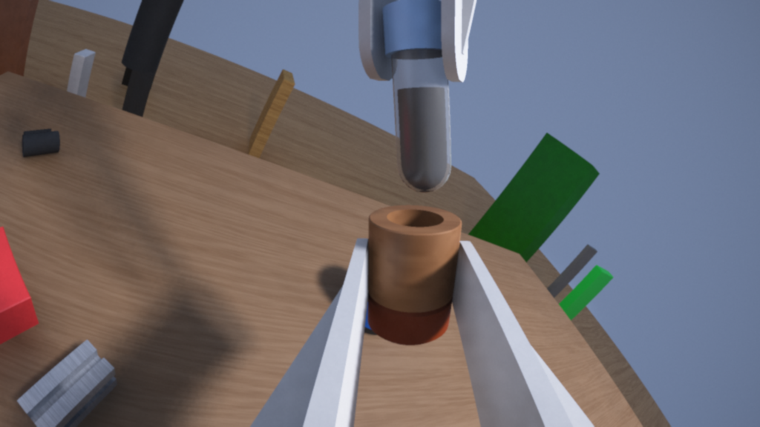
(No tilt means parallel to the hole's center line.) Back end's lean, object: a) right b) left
b
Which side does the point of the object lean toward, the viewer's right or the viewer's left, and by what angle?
The viewer's right, 5°
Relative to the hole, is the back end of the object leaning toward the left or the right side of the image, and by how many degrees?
Toward the left side, 5 degrees
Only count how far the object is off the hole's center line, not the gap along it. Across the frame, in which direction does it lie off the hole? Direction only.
right
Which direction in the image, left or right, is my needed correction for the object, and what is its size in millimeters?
Left, 3 mm
